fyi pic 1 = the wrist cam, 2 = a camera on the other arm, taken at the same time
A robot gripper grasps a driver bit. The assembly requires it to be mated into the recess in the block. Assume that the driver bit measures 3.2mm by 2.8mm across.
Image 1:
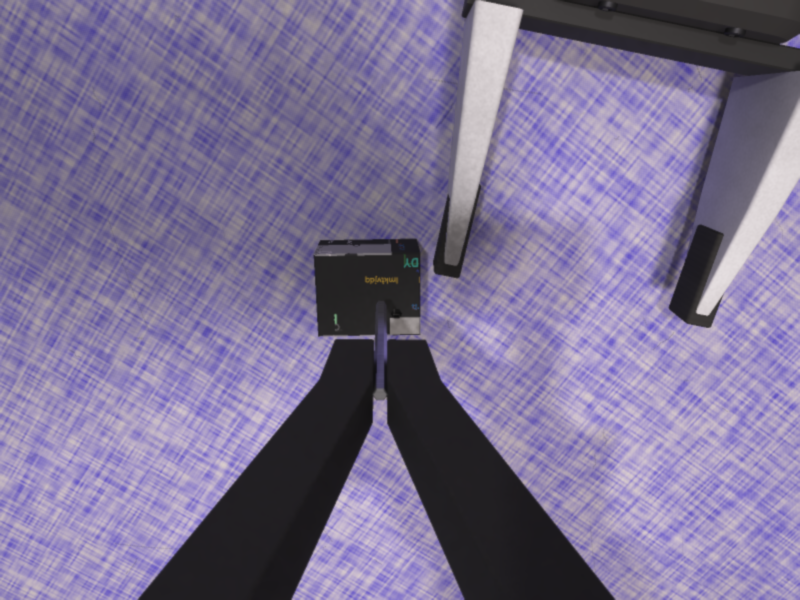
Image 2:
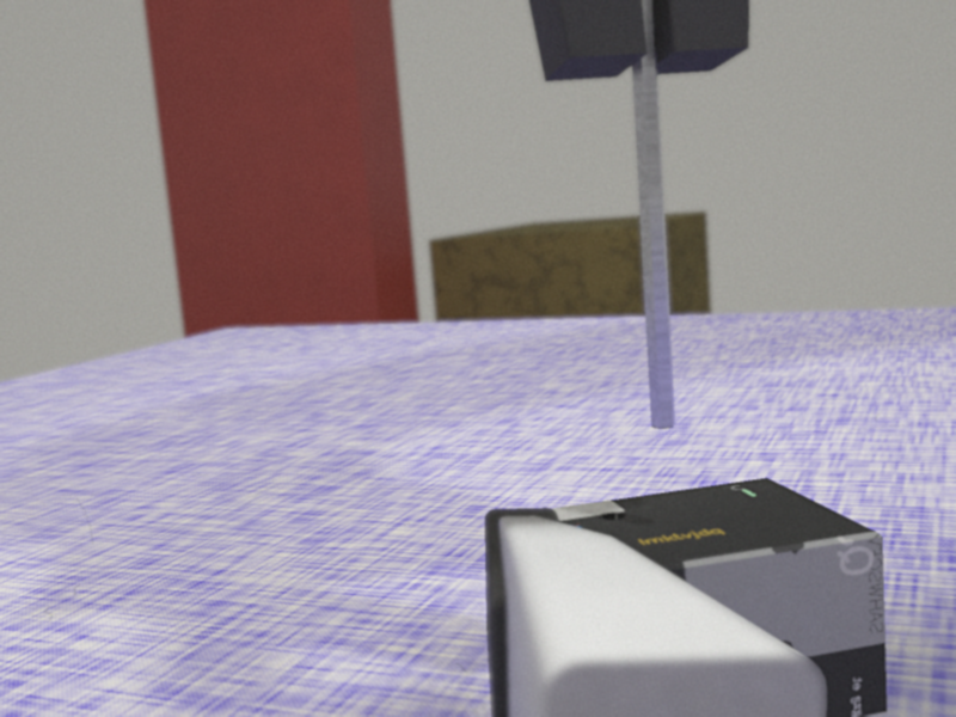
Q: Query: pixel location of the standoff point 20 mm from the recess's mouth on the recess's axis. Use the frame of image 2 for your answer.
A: (603, 368)
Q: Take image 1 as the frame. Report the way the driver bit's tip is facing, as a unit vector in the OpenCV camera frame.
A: [-0.01, -0.30, 0.95]
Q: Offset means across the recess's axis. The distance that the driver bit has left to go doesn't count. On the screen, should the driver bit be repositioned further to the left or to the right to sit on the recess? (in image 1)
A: It should be repositioned further to the right.
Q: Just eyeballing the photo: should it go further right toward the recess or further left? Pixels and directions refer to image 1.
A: It should go further right.
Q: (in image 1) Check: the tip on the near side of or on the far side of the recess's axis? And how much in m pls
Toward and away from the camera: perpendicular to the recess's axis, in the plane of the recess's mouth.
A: near side, 0.0075 m
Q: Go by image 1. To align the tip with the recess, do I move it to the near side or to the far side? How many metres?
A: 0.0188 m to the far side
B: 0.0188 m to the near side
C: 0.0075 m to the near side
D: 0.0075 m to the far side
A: D
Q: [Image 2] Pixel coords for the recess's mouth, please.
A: (612, 516)
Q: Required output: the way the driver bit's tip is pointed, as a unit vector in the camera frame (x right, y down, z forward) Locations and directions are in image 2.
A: [0.08, 0.99, 0.15]
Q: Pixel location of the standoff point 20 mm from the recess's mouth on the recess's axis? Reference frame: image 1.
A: (398, 334)
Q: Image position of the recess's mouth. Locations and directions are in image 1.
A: (396, 313)
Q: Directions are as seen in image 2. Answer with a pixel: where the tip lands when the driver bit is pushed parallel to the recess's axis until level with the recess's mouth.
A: (669, 526)
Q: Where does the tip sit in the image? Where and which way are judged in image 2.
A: (663, 426)
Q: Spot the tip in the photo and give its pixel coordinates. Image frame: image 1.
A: (381, 304)
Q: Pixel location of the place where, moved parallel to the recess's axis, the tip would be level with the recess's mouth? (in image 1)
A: (381, 292)
